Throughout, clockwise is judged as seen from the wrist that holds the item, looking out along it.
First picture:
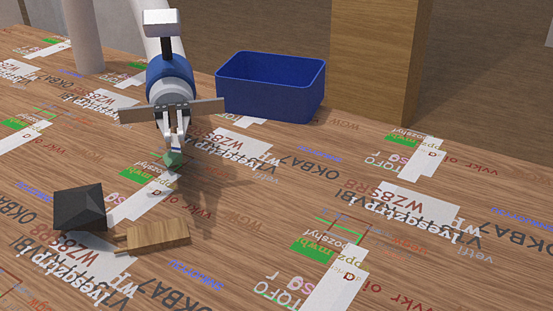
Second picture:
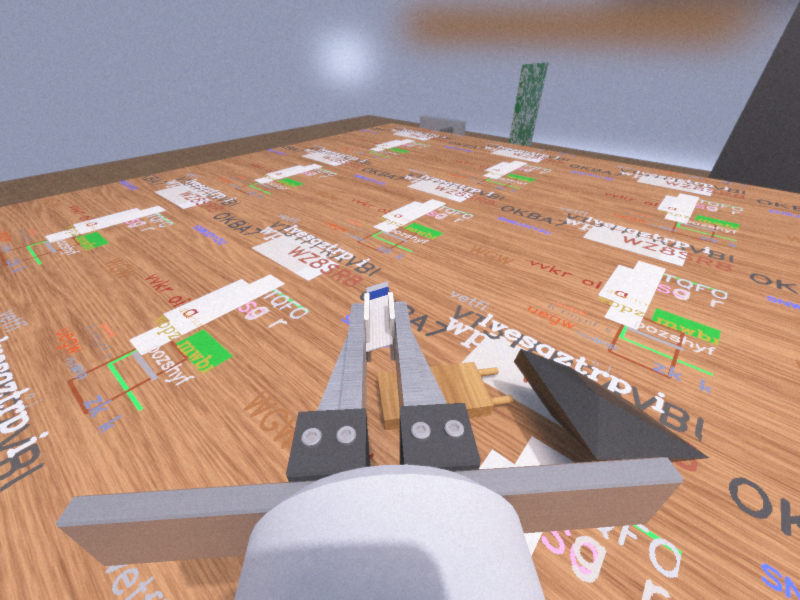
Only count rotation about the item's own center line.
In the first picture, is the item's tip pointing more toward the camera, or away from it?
Toward
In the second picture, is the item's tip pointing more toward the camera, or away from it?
Away
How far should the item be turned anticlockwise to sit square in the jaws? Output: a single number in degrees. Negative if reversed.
-18
